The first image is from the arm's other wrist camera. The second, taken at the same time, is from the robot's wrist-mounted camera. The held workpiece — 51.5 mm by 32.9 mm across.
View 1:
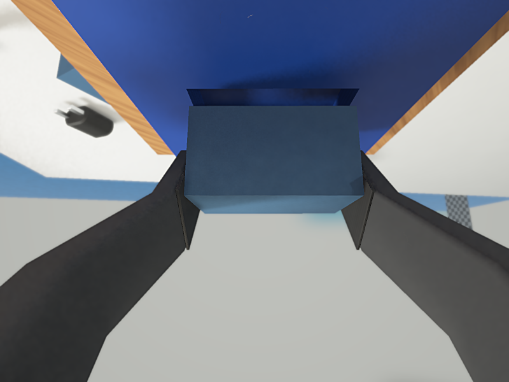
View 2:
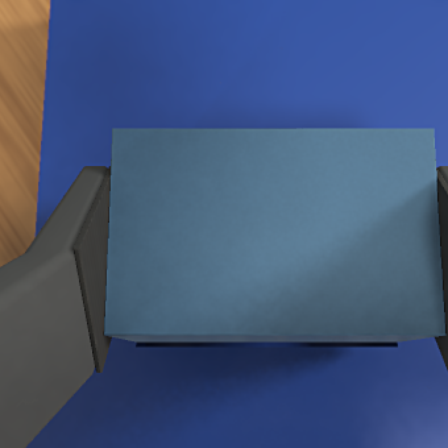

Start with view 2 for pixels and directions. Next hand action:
It's lined up and straight, so push it straight in.
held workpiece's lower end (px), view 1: (270, 129)
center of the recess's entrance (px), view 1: (270, 116)
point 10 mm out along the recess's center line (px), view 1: (271, 141)
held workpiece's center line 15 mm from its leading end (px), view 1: (271, 168)
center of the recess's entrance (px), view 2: (266, 262)
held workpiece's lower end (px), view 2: (267, 259)
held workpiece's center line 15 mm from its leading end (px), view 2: (270, 245)
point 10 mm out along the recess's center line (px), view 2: (267, 254)
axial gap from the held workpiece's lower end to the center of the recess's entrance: 5 mm
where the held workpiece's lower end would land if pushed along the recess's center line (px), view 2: (266, 263)
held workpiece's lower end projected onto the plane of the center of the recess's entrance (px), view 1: (270, 115)
